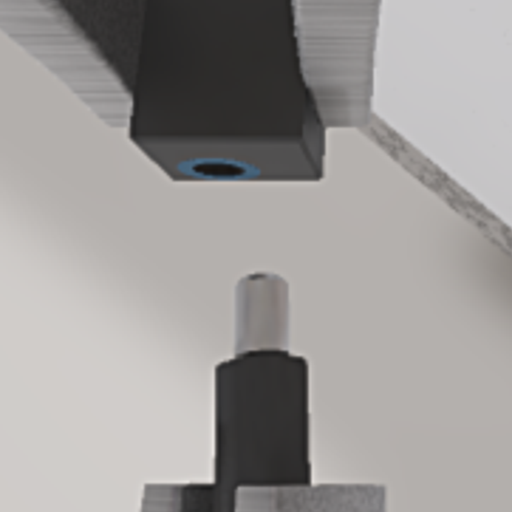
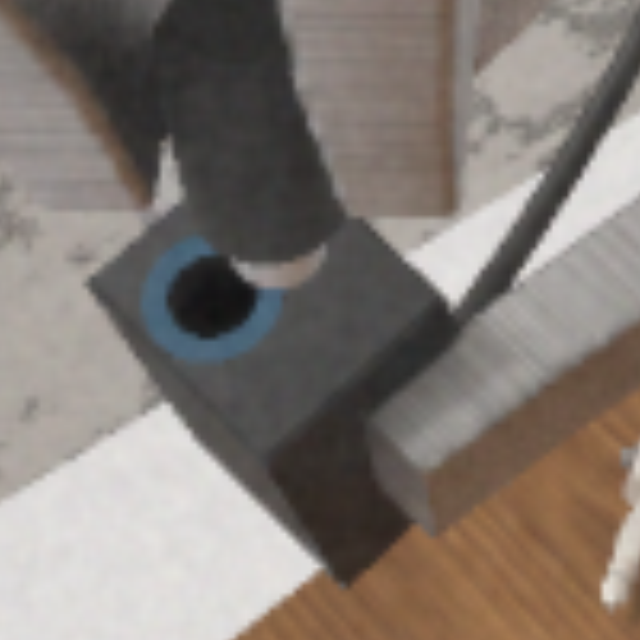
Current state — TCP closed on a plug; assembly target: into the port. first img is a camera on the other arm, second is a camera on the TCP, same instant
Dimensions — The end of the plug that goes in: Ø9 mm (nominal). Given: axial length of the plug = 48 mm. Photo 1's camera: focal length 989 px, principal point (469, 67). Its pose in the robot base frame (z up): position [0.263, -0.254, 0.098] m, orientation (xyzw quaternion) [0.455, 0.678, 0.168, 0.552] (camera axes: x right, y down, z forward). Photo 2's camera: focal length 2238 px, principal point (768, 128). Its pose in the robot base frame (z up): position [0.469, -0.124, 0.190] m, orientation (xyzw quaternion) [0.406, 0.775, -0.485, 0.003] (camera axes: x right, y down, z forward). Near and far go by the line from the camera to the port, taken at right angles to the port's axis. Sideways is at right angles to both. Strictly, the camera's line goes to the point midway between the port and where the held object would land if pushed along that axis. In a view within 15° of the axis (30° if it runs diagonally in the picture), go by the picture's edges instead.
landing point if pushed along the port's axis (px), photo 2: (316, 326)
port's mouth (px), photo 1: (219, 169)
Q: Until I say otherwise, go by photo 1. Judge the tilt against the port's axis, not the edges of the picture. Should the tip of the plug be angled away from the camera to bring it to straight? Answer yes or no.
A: no
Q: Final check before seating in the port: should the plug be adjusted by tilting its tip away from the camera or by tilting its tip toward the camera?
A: It should be adjusted by tilting its tip 6° toward the camera.
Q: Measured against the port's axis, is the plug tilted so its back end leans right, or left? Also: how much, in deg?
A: right, 5°
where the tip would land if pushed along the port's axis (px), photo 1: (270, 161)
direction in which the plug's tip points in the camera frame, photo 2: [-0.13, 0.42, 0.90]
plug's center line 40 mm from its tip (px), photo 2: (246, 55)
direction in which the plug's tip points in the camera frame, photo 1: [-0.10, -0.89, 0.44]
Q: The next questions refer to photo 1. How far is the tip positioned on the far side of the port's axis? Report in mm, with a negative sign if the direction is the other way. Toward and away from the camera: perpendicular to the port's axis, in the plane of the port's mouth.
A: -7
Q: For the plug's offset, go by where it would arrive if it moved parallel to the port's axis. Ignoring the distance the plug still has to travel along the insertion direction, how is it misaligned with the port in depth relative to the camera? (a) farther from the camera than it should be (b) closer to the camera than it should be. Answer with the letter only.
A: b
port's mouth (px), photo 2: (212, 296)
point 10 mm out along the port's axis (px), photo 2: (191, 258)
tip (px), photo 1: (261, 278)
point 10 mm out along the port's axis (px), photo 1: (213, 224)
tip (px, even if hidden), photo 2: (278, 248)
